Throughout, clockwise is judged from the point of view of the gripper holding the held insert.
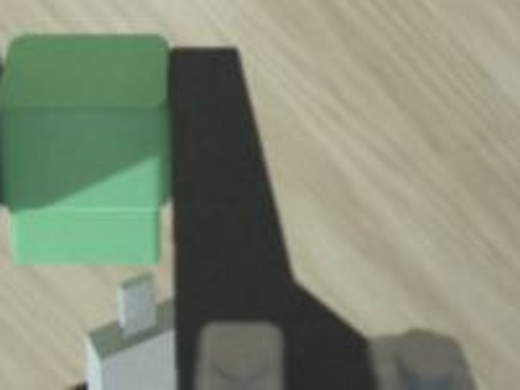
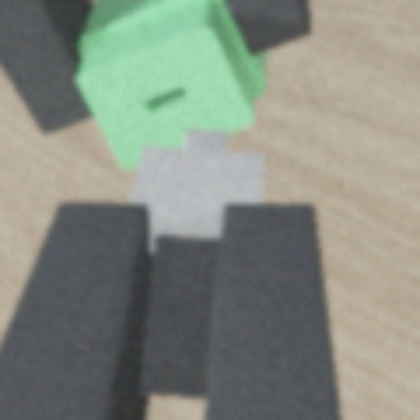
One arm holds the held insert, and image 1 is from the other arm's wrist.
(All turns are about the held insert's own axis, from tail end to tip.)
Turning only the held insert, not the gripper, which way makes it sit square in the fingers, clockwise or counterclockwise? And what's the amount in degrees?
5 degrees counterclockwise
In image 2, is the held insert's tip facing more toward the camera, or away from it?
away
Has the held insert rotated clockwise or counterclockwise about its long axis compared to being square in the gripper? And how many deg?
5 degrees clockwise
